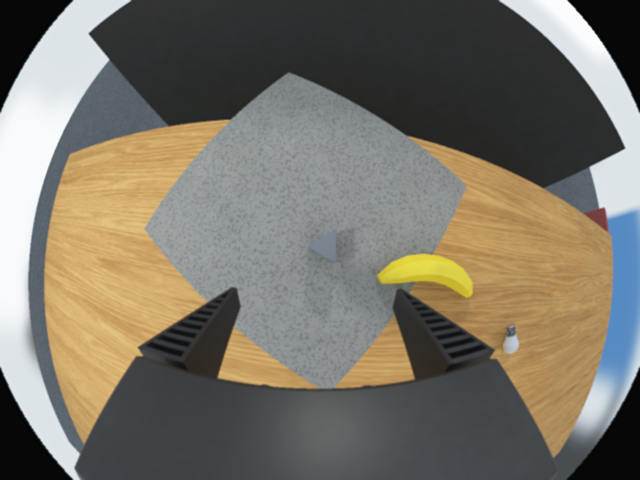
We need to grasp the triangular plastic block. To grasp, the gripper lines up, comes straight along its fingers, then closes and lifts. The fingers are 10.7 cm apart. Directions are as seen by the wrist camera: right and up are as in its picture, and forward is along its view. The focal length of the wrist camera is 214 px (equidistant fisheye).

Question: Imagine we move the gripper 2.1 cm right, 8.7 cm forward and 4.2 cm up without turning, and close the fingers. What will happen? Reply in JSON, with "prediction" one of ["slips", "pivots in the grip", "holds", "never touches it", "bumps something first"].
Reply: {"prediction": "holds"}
